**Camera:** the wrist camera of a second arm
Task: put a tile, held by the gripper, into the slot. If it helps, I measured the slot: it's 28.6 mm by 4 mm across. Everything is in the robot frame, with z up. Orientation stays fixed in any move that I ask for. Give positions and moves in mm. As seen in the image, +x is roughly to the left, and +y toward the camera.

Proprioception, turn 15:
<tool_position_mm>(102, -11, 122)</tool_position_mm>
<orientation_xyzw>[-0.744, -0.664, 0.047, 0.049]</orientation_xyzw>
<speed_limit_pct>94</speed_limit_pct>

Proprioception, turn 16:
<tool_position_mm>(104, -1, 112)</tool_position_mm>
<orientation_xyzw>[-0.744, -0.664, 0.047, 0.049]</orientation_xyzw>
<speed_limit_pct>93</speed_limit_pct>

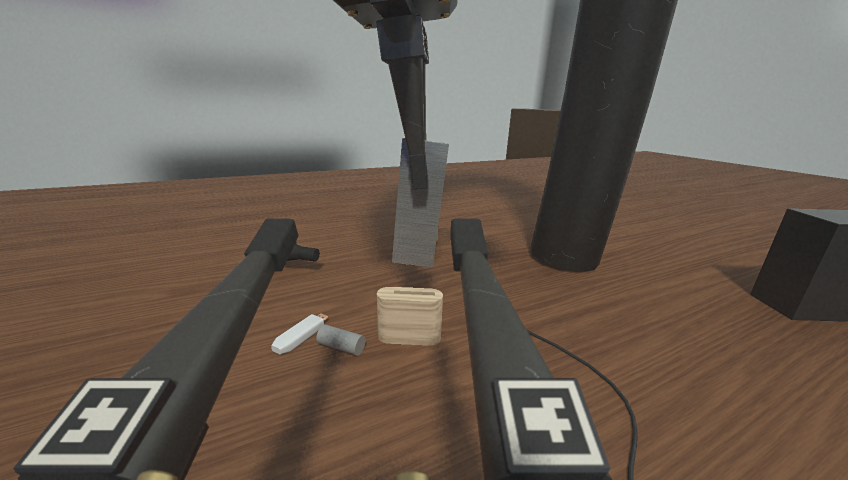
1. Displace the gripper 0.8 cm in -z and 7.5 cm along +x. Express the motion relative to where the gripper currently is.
(75, 0, -8)
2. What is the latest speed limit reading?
93%
